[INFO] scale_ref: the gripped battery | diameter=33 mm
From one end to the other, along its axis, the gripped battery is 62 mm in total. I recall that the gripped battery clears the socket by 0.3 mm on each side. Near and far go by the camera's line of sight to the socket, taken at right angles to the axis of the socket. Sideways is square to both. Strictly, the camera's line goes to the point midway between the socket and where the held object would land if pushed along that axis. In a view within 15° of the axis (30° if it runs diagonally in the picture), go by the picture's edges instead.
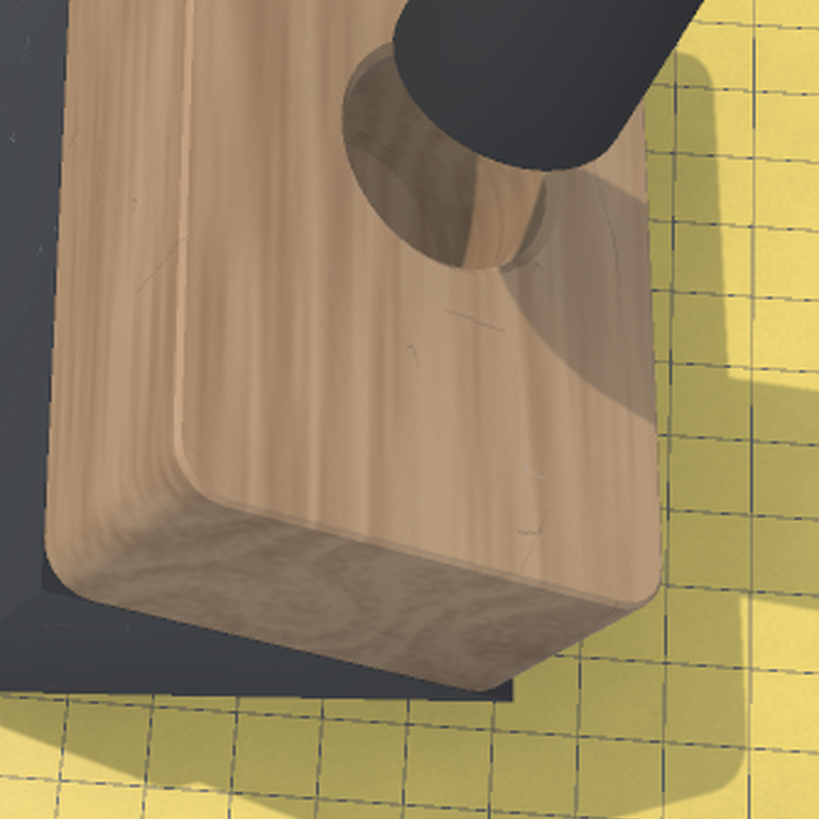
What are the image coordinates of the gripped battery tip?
[508, 76]
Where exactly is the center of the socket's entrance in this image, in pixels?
[453, 154]
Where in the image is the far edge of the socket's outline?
[518, 101]
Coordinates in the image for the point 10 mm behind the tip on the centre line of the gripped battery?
[538, 24]
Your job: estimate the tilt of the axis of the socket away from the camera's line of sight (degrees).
45.0
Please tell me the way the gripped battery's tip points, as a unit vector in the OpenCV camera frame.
[-0.31, 0.54, 0.78]
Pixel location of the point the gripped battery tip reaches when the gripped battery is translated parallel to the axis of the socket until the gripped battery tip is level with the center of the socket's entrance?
[417, 151]
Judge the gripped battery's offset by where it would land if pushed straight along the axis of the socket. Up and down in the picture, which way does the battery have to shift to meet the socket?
Down
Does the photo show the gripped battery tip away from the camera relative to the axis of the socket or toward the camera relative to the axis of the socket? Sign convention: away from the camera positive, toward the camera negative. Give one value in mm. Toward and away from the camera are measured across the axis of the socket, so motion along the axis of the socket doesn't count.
-5.0
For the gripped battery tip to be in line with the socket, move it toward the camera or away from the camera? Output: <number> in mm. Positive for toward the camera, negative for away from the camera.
-5.0
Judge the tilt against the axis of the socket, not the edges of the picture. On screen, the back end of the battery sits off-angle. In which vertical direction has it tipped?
Up
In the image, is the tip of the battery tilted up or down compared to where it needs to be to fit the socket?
down
